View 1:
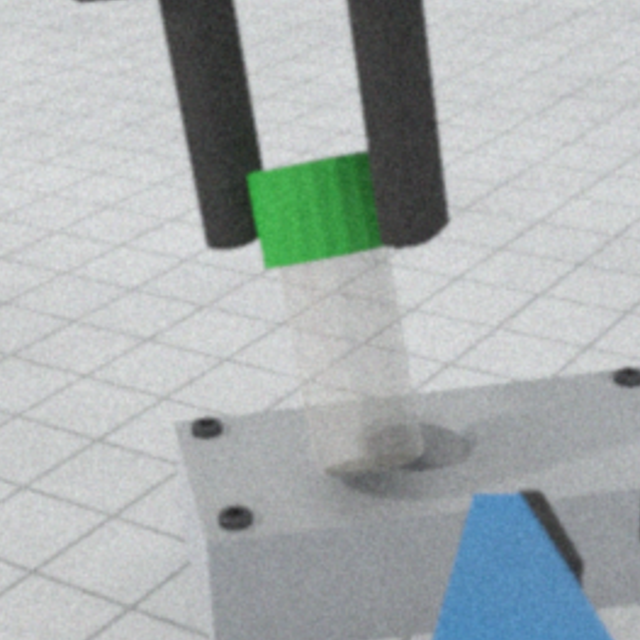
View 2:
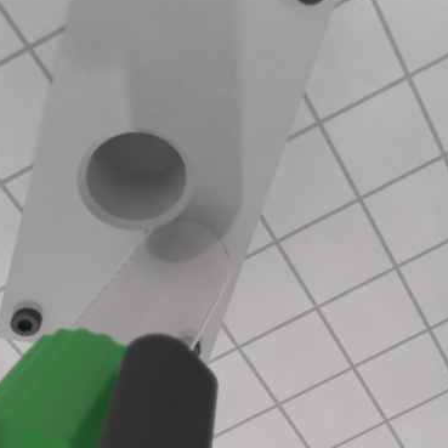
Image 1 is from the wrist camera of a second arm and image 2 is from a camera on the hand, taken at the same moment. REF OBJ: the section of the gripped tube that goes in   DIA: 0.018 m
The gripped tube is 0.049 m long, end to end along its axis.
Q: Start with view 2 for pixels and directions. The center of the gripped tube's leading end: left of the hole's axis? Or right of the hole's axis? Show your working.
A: Tip at [187, 258], hole at [136, 180]
Gap along the axis ≈ 4.0 mm
Pushed straight in, it lands at [188, 246]
Its miss has a component of 58.9 px right
Scale that way ≈ 5.24 px/mm
Offset = 58.9 / 5.24 = 11.2 mm
So: right
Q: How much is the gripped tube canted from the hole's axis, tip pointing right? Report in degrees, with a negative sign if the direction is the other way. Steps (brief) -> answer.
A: Tip at [187, 258]
30 mm back along its center line: [110, 372]
If it were straight, that would be at [184, 379]
The difference has a component of 74.1 px left
At about 6.98 px/mm, that's 74.1 / 6.98 = 10.6 mm
Its rear end leans asin(10.6 / 30) = 21° that way, so its tip points right
So: 21
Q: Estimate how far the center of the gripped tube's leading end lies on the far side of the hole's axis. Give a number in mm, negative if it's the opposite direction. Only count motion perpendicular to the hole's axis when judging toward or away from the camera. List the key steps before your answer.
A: View 2: tip at [187, 258], hole at [136, 180]
View 1: tip at [370, 464], hole at [416, 441]
Let g be the gap along the axis, d the offset away from view 2's camera, and s the offset to the right in view 2
s ≈ 11.3 mm
In view 2 it looks 12.7 mm out along the axis: 0.47 g + 0.88 d - 0.09 s = 12.7
In view 1 it looks -3.8 mm out along the axis: 0.89 g - 0.19 d - 0.42 s = -3.8
Solving: g = 3.9 mm, d = 13.5 mm
So: 13.5
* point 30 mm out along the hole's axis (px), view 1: [418, 279]
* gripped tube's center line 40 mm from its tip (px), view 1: [326, 220]
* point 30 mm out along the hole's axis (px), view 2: [115, 280]
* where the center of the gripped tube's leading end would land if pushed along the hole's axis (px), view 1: [370, 485]
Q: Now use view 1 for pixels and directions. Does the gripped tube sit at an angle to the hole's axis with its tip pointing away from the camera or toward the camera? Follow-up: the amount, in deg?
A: toward, 18°
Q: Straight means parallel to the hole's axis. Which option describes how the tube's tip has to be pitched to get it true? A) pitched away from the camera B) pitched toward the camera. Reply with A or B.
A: A
